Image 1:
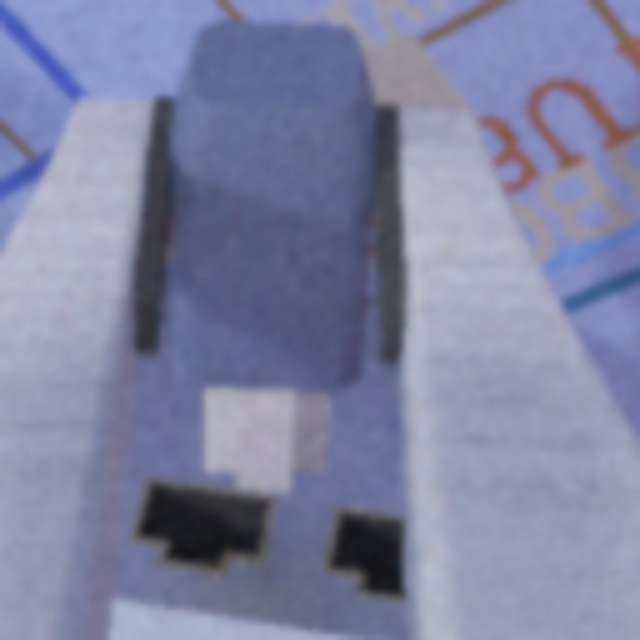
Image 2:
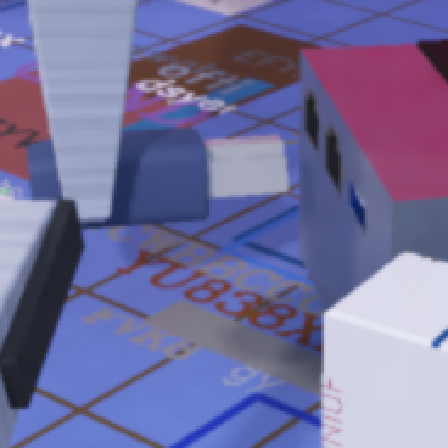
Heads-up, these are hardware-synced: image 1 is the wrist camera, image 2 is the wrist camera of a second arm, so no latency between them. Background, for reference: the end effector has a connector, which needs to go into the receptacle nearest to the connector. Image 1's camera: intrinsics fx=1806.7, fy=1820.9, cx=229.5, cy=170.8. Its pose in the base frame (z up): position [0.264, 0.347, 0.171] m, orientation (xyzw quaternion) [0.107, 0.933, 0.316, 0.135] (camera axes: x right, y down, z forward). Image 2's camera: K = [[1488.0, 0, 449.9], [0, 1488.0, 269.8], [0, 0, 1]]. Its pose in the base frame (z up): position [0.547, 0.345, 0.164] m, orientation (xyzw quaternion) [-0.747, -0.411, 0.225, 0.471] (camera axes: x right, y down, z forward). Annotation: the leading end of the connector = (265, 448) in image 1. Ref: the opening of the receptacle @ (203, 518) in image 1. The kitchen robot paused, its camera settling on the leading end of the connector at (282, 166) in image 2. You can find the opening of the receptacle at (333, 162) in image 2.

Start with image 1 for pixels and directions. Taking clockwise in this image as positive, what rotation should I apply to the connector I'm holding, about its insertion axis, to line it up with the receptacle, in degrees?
+8°
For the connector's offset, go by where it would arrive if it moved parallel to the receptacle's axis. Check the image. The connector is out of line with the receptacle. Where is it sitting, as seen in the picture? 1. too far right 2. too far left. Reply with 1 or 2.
1
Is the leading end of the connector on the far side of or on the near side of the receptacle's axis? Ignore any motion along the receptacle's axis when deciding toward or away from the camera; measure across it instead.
Far side
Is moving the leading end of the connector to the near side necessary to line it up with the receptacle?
Yes
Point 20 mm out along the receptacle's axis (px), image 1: (204, 376)
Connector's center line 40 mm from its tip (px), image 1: (275, 118)
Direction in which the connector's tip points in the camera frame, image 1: [-0.01, 0.78, 0.63]
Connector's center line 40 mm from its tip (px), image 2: (62, 182)
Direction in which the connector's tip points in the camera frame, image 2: [0.96, -0.09, 0.28]
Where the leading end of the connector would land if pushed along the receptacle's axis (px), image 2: (326, 163)
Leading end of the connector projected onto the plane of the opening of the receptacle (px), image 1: (262, 506)
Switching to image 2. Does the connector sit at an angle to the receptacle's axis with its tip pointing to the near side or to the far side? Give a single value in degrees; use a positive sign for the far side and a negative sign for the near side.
0
